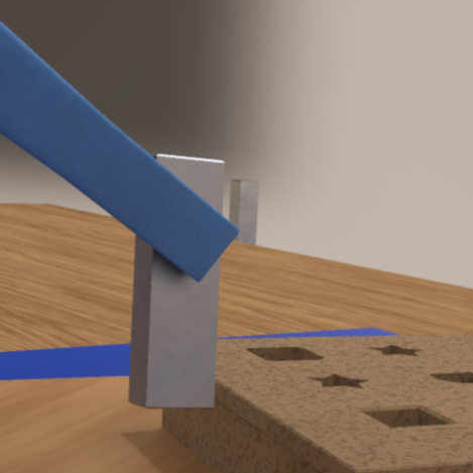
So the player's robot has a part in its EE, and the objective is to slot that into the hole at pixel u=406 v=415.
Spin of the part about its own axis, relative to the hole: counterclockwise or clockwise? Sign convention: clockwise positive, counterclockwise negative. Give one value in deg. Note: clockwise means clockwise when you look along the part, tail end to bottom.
+2
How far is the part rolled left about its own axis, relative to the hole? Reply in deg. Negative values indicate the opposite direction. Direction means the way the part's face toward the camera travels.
+2
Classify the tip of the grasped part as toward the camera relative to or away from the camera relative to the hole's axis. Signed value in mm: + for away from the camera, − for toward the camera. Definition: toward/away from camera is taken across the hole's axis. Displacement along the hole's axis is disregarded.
-13.2
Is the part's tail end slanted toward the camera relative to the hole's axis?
No
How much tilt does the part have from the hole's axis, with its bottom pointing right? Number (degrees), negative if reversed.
+1
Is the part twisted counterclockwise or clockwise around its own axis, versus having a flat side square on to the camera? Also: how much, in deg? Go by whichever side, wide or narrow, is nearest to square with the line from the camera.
Counterclockwise, 16 degrees
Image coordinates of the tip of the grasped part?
(170, 406)
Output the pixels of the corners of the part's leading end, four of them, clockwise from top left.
(128, 403), (193, 403), (213, 409), (146, 408)
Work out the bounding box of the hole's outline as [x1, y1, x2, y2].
[359, 405, 455, 426]
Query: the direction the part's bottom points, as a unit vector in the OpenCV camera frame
[-0.04, 1.00, 0.00]
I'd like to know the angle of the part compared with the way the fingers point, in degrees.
58 degrees
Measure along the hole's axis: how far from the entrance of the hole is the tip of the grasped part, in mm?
2.4 mm
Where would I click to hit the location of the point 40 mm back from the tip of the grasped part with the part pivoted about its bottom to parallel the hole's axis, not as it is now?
(180, 177)
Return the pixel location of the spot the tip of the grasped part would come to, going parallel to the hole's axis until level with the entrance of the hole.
(169, 419)
